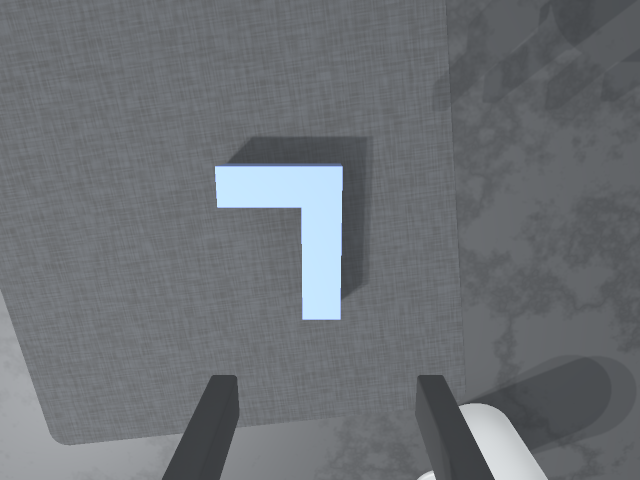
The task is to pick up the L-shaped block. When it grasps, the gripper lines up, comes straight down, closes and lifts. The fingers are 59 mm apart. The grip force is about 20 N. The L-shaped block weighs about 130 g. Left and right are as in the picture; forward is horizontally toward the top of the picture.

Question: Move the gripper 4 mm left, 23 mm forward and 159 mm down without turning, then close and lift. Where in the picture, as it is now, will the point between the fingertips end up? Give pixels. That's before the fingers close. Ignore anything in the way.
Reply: (320, 227)

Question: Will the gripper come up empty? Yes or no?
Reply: No
